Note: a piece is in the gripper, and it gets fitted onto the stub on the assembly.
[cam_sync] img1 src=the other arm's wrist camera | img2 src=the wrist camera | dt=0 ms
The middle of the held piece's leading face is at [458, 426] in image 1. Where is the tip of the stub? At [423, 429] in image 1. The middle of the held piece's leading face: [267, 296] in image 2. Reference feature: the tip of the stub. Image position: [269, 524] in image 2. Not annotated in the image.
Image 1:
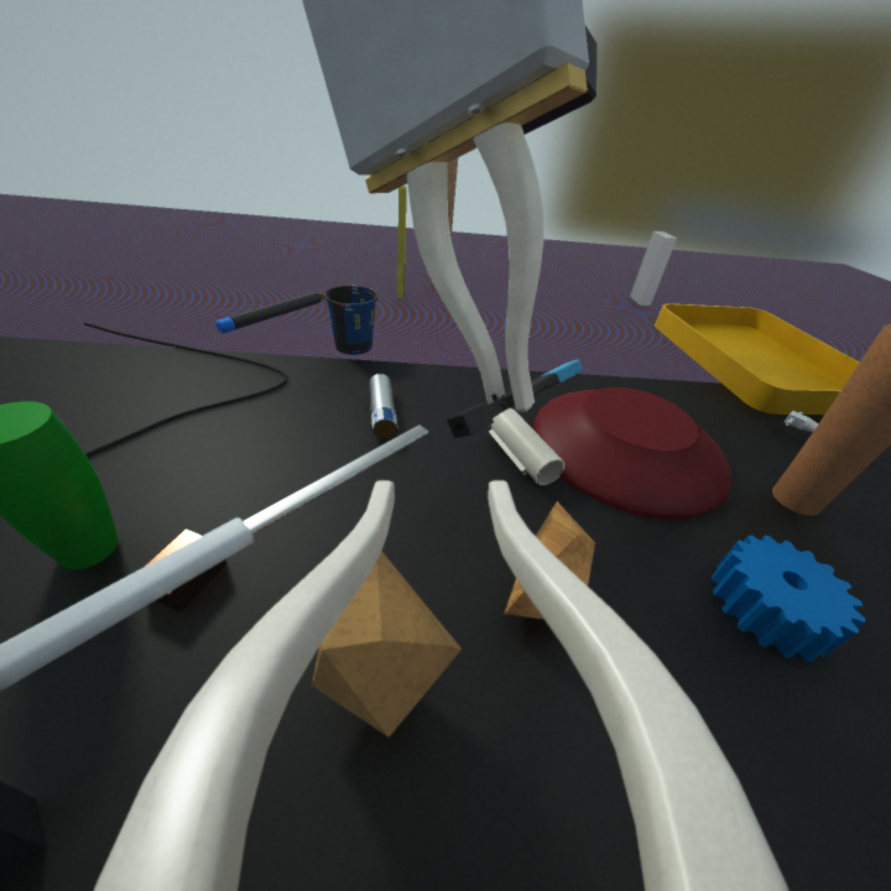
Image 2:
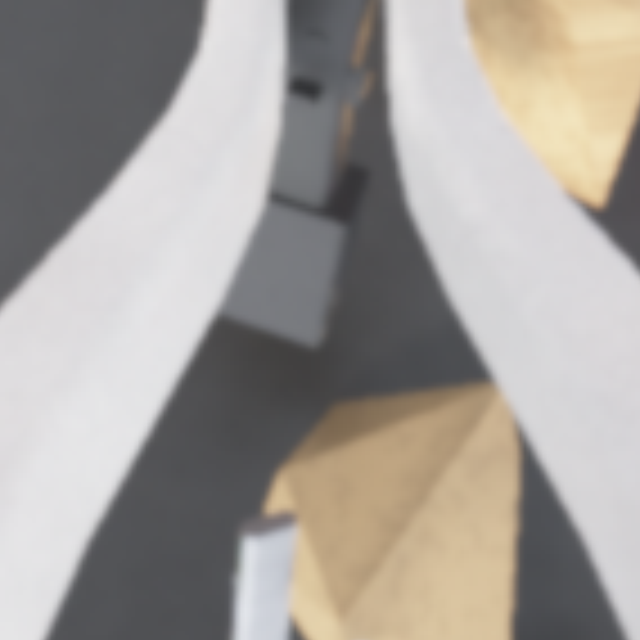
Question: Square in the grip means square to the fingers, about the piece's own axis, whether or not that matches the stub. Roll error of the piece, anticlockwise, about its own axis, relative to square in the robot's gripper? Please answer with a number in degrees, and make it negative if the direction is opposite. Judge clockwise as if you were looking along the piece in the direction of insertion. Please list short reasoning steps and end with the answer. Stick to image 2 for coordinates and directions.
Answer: Across its leading end, its midline runs from [204, 274] to [331, 318]
Square in the fingers, that would run from [200, 285] to [334, 306]
So it's rolled about 15° clockwise
Answer: -15
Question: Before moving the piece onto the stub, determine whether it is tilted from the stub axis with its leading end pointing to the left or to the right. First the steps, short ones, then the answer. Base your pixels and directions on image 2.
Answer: Leading end at [267, 296]
20 mm back along its center line: [308, 107]
If it were straight, that would be at [283, 105]
The difference has a component of 24.5 px to the right
At about 11.74 px/mm, that's 24.5 / 11.74 = 2.1 mm
Its back end leans asin(2.1 / 20) = 6° that way, so its leading end points to the left
Answer: Left
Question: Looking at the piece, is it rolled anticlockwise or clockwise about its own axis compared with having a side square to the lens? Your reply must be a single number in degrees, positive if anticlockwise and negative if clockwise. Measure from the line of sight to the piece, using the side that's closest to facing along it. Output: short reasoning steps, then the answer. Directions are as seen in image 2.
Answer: Across its leading end, its midline runs from [204, 274] to [331, 318]
Square to the camera, that would run from [201, 281] to [333, 311]
So it's rolled about 10° clockwise
Answer: -10
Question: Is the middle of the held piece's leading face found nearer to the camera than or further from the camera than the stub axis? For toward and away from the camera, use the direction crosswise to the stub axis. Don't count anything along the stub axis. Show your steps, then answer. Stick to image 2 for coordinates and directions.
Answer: Image 2: leading end at [267, 296], stub at [269, 524]
Image 1: leading end at [458, 426], stub at [423, 429]
Let g be the gap along the axis, d the offset away from image 2's camera, and s the offset to the right in image 2
s ≈ -2.0 mm
In image 2 it looks 18.1 mm out along the axis: 0.68 g + 0.73 d + 0.01 s = 18.1
In image 1 it looks 12.8 mm out along the axis: 0.81 g - 0.21 d + 0.54 s = 12.8
Solving: g = 19.0 mm, d = 7.1 mm
Answer: Further
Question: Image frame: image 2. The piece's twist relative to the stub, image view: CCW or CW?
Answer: CW
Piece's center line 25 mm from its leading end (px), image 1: [500, 405]
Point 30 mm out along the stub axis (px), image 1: [475, 400]
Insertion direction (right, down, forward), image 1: [-0.68, 0.40, -0.61]
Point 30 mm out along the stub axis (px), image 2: [295, 247]
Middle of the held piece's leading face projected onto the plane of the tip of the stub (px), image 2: [253, 460]
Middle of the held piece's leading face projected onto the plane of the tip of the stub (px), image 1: [424, 446]
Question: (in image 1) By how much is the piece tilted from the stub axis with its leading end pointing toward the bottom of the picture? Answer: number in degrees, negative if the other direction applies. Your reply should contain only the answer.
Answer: -3
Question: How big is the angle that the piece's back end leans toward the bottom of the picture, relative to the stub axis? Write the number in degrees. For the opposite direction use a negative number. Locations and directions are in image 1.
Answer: 3
